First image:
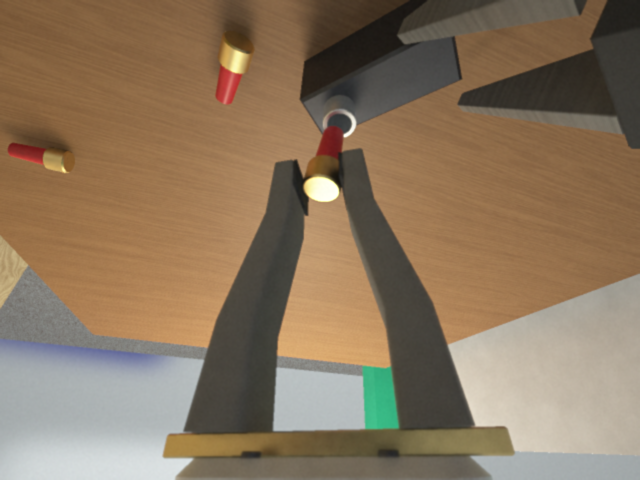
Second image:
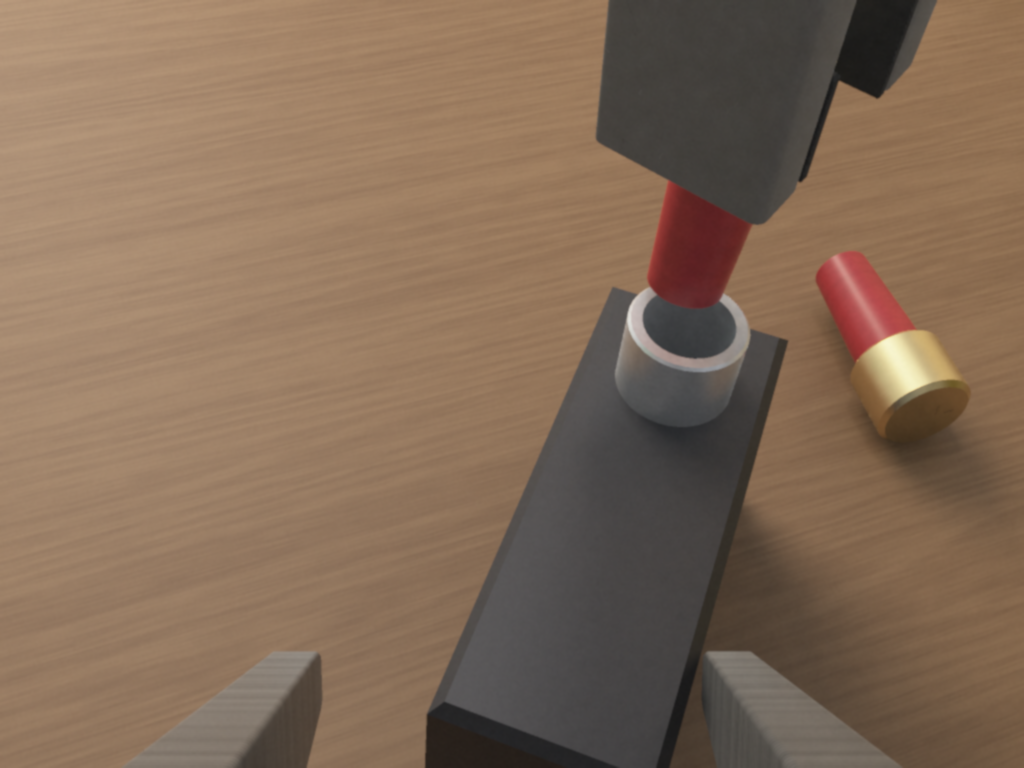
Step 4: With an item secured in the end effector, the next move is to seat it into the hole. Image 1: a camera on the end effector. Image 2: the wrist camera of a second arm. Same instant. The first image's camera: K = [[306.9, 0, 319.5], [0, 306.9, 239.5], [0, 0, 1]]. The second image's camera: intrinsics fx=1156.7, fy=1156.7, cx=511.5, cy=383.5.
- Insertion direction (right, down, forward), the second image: [-0.07, 0.64, 0.77]
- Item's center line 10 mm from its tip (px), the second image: [703, 227]
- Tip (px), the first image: [333, 134]
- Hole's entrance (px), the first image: [339, 124]
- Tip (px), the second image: [685, 283]
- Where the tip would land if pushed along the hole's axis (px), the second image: [681, 296]
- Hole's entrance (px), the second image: [689, 322]
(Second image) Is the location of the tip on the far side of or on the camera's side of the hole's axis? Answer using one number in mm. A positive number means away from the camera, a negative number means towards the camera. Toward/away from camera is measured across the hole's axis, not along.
5
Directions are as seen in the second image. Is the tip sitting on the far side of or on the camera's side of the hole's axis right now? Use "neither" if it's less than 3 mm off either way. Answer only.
Far side
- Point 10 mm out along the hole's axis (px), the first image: [339, 136]
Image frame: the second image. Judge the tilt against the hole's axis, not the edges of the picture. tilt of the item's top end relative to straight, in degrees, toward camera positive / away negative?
-8°
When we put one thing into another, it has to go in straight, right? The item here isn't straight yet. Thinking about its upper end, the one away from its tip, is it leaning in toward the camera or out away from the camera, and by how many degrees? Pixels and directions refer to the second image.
Out away from the camera, 8 degrees.
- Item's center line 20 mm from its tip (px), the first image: [327, 161]
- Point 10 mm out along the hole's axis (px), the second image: [703, 273]
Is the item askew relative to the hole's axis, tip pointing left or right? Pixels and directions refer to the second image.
Left
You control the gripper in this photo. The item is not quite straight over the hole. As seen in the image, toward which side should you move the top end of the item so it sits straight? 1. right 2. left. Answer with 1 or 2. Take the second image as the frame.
2
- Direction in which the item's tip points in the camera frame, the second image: [-0.15, 0.72, 0.67]
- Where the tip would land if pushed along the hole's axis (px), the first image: [333, 131]
